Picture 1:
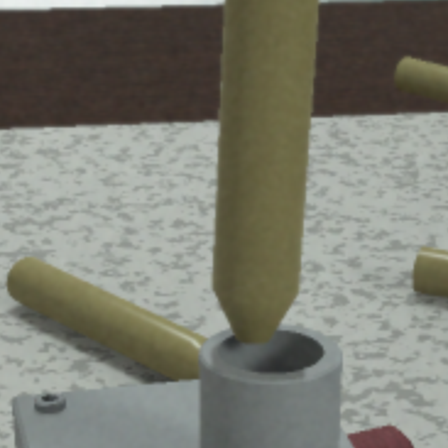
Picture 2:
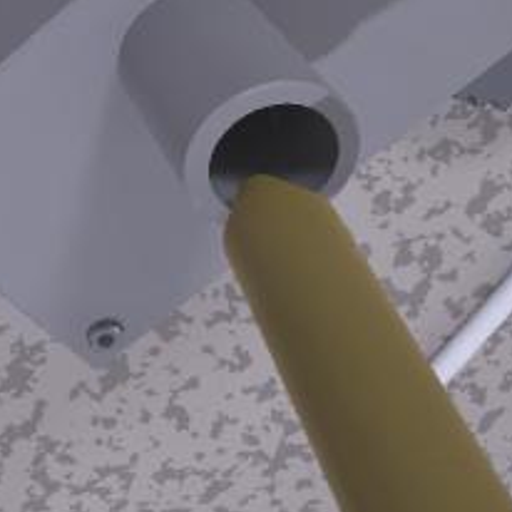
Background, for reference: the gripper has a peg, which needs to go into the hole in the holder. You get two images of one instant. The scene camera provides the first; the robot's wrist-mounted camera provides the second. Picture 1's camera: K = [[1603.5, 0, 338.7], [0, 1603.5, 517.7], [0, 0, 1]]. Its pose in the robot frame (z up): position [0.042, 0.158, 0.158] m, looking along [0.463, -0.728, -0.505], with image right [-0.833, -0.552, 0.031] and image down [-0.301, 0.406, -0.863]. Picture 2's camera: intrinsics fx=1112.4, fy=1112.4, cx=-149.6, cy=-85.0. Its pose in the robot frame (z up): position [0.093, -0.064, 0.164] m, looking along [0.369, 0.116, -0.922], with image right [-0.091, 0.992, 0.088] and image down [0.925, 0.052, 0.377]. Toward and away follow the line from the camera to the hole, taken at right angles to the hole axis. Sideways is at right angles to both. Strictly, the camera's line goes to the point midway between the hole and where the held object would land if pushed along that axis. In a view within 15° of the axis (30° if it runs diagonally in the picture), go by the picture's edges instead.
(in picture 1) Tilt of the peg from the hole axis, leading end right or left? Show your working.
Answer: Leading end at (252, 338)
30 mm back along its center line: (265, 117)
If it were straight, that would be at (253, 122)
The difference has a component of 11.5 px right
At about 7.81 px/mm, that's 11.5 / 7.81 = 1.5 mm
Its back end leans asin(1.5 / 30) = 3° that way, so its leading end points left
Answer: Left
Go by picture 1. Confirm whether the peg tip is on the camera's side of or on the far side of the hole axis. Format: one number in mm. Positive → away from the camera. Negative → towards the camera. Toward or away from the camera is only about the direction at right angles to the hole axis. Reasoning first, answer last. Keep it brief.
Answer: Picture 1: leading end at (252, 338), hole at (270, 350)
Picture 2: leading end at (258, 192), hole at (273, 161)
Let g be the gap along the axis, d the offset away from picture 1's camera, and s the offset to the right in picture 1
s ≈ -2.5 mm
In picture 1 it looks 1.6 mm out along the axis: 0.91 g + 0.41 d = 1.6
In picture 2 it looks -3.3 mm across the axis (right is positive): -0.99 d + 0.13 s = -3.3
Solving: g = 0.4 mm, d = 3.0 mm
Answer: +3.0
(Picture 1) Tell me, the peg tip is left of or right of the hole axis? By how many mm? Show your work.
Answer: Leading end at (252, 338), hole at (270, 350)
Gap along the axis ≈ 0.4 mm
Pushed straight in, it lands at (252, 341)
Its miss has a component of 18.2 px left
Scale that way ≈ 7.35 px/mm
Offset = 18.2 / 7.35 = 2.5 mm
Answer: Left, 2.5 mm
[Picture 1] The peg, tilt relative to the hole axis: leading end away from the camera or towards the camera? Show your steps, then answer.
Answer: If it were straight, the peg would be seen about 66° from end-on
It's seen about 71° from end-on
Its back end leans 71 - 66 = 5° away from the camera, so its leading end points towards the camera
Answer: Towards
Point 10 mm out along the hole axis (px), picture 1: (271, 281)
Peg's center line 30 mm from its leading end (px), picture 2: (374, 412)
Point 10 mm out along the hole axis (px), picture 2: (318, 219)
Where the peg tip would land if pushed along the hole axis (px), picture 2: (257, 190)
